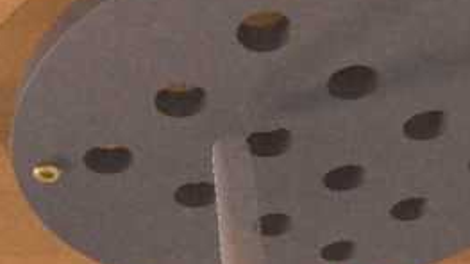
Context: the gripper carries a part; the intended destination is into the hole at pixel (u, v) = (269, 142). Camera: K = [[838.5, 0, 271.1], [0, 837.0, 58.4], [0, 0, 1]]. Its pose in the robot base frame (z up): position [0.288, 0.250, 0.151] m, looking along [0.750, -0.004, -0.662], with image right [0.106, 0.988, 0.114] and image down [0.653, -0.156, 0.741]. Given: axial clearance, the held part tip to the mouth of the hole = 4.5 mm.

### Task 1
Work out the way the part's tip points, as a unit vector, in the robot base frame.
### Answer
[0.02, -0.01, -1.00]
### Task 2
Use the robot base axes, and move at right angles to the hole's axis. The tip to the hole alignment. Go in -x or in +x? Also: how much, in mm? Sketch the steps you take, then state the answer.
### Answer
Move right ≈ 8.7 mm, along [0.05, 1.00, 0.00]
Move away from the camera ≈ 9.8 mm, along [1.00, -0.05, 0.00]
x: 8.7 × 0.05 + 9.8 × 1.0 = 10.2 mm
Answer: +x, 10.2 mm
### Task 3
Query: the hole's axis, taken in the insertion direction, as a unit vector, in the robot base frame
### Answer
[0.00, 0.00, -1.00]
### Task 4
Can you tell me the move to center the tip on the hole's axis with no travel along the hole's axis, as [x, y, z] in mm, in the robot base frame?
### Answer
[10.3, 8.1, 0.0]
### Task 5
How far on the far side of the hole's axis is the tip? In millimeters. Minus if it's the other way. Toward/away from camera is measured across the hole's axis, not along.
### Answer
-9.8
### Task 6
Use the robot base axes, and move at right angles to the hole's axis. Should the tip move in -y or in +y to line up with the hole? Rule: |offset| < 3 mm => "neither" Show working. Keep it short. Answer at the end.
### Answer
Move right ≈ 8.7 mm, along [0.05, 1.00, 0.00]
Move away from the camera ≈ 9.8 mm, along [1.00, -0.05, 0.00]
y: 8.7 × 1.0 + 9.8 × -0.05 = 8.2 mm
Answer: +y
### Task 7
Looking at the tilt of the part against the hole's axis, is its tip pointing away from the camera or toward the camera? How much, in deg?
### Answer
Away, 1°
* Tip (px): (229, 137)
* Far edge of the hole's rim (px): (271, 156)
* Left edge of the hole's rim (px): (245, 145)
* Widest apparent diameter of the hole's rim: 50 px
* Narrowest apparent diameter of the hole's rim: 29 px
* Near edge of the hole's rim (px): (268, 127)
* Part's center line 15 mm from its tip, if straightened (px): (235, 196)
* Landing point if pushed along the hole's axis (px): (228, 121)
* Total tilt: 1°
